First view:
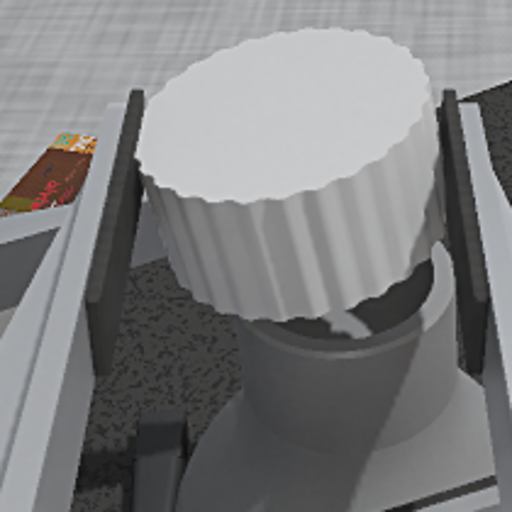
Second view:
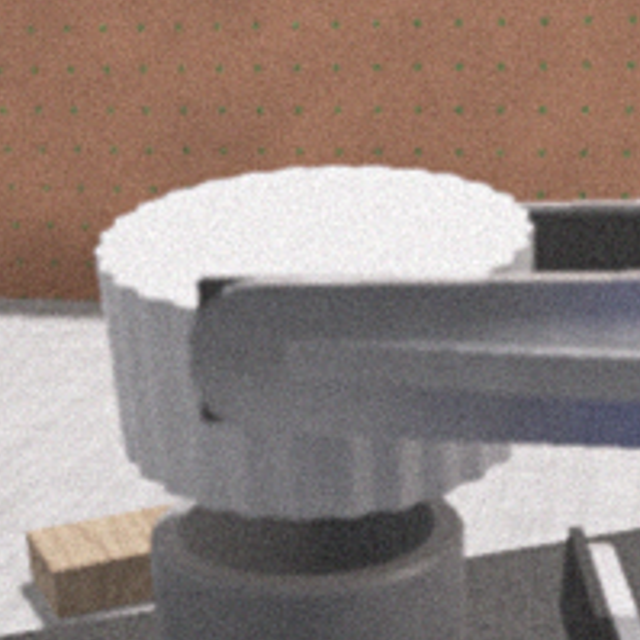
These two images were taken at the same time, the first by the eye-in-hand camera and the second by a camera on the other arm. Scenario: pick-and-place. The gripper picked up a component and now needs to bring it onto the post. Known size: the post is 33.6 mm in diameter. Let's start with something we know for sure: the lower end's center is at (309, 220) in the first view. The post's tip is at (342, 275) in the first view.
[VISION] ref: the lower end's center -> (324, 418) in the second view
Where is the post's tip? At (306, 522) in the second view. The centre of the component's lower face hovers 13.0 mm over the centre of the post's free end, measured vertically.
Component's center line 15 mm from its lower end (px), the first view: (286, 135)
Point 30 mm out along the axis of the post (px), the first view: (328, 108)
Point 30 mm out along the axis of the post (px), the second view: (295, 242)
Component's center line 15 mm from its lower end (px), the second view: (315, 277)
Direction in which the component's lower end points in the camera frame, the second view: [0.06, 0.87, 0.49]
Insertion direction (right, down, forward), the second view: [0.04, 0.93, 0.38]
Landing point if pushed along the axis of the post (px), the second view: (328, 537)
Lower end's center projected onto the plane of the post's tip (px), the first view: (315, 290)

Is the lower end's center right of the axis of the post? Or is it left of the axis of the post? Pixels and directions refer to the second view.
Right

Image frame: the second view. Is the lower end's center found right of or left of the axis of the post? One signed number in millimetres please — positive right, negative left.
2.2

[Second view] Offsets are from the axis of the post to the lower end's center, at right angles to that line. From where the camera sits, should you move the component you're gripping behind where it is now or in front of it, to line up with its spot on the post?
Behind

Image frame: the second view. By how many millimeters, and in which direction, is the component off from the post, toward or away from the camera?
4.4 mm toward the camera

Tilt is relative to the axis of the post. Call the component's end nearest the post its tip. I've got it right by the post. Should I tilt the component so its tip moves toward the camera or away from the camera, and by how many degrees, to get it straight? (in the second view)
Tip toward the camera, 7°

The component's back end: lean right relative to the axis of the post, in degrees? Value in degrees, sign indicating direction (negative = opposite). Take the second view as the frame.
-1

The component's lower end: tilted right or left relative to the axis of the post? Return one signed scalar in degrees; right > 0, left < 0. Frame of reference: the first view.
7

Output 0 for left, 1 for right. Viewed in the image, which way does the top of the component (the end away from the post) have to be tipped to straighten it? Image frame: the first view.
1
